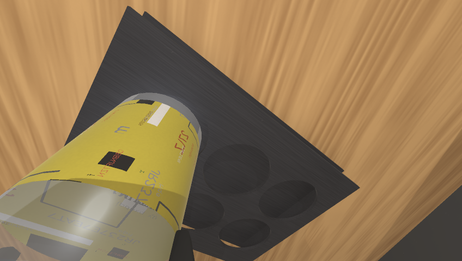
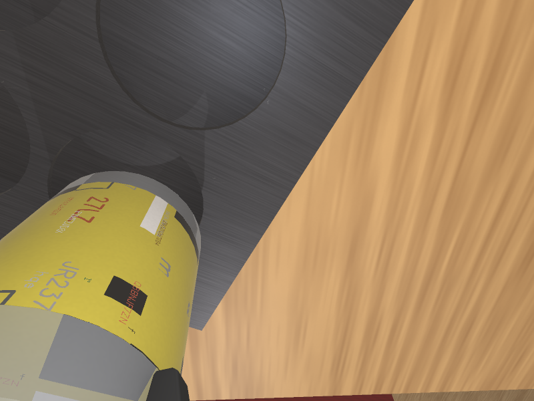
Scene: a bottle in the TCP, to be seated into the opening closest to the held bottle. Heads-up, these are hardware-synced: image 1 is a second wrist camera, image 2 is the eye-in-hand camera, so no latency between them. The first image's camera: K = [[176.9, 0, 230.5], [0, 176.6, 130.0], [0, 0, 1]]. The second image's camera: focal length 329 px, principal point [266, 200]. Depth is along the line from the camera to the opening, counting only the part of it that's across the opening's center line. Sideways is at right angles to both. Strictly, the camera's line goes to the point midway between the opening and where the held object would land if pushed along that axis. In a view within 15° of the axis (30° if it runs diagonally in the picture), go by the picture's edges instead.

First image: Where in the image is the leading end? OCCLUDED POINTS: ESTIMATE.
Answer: [160, 131]
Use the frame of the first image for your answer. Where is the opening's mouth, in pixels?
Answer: [168, 132]
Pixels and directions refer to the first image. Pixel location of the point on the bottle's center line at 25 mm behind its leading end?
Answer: [143, 158]
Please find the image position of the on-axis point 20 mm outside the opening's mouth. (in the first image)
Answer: [160, 149]
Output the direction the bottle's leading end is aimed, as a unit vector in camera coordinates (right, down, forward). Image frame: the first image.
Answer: [-0.01, -0.53, 0.85]
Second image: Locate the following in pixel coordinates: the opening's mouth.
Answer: [127, 201]
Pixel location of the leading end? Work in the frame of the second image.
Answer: [127, 238]
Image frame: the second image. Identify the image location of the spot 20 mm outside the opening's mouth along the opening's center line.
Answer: [108, 232]
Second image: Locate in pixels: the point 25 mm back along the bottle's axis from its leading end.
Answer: [102, 283]
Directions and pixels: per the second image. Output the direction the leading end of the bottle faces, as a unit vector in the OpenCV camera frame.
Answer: [-0.10, -0.41, 0.91]
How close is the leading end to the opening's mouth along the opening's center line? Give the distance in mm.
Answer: 12.3 mm
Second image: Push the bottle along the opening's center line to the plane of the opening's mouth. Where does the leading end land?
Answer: [137, 219]
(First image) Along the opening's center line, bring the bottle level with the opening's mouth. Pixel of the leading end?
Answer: [165, 122]
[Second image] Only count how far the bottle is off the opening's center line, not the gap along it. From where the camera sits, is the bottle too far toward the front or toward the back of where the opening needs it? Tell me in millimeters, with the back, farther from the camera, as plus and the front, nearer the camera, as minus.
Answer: +5.2 mm
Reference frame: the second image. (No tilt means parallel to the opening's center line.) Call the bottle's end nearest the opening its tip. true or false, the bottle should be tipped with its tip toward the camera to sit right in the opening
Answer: true
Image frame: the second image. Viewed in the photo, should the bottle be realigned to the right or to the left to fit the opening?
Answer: Left
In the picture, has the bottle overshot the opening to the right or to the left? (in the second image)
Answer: It has overshot to the right.
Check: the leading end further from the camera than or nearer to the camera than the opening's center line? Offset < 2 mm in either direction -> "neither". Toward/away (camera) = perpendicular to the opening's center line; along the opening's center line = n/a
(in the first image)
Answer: Nearer
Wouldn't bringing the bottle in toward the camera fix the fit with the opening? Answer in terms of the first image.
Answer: No
